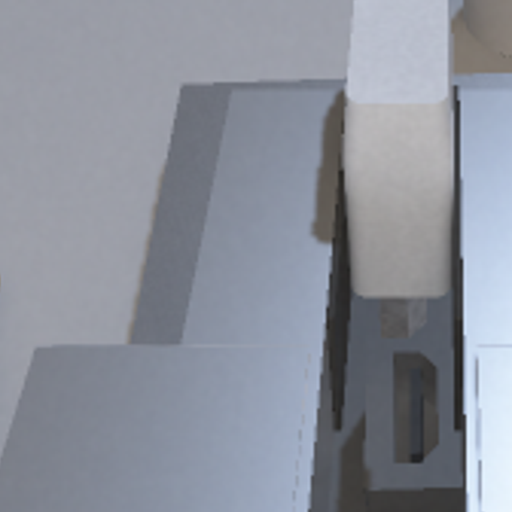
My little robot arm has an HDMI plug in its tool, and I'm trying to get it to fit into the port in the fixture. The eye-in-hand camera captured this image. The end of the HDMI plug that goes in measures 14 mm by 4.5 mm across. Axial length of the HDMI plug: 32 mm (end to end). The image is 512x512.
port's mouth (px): [415, 405]
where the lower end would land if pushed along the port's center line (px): [413, 405]
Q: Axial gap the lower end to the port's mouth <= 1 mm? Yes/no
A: no
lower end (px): [405, 287]
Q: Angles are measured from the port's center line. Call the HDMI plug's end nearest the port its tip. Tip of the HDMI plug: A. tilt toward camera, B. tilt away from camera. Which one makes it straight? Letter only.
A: B
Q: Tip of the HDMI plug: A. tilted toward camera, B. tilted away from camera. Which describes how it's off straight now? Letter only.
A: A
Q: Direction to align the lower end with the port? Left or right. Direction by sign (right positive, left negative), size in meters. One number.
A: +0.0002
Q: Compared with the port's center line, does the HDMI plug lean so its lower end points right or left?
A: left
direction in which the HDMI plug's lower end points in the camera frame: [0.00, 0.81, 0.59]
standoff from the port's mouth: 0.0207 m
